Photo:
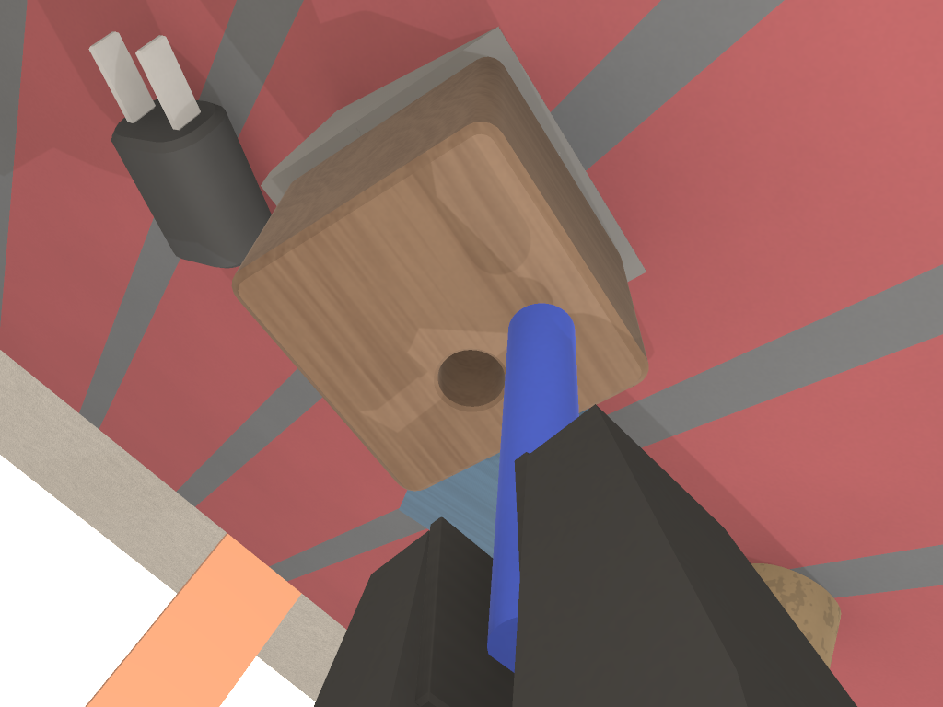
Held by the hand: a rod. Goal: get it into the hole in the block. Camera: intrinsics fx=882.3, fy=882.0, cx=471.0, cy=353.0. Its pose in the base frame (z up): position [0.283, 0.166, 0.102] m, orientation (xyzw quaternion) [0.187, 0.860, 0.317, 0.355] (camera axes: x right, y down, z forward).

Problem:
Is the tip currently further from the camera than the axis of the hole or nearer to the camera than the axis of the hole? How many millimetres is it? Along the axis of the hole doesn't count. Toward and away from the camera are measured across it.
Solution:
11 mm nearer

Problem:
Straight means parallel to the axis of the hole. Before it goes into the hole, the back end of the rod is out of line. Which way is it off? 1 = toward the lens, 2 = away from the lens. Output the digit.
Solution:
2

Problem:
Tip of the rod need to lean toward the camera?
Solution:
No

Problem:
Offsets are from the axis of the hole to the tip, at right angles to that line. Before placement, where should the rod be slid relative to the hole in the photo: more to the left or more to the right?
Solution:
It should be slid more to the left.

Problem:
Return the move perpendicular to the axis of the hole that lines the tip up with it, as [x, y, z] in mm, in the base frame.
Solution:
[11.0, 4.3, 7.2]

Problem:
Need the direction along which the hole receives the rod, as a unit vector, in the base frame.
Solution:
[0.55, 0.00, -0.84]

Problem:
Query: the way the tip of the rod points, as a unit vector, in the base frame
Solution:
[0.50, -0.04, -0.87]
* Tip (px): (541, 331)
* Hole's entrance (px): (471, 380)
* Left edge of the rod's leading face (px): (508, 330)
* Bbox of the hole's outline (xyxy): [437, 352, 504, 408]
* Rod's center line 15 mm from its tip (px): (540, 408)
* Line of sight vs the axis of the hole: 33°
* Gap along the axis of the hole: 6 mm
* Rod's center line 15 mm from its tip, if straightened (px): (545, 401)
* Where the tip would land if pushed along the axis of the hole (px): (540, 309)
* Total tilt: 4°
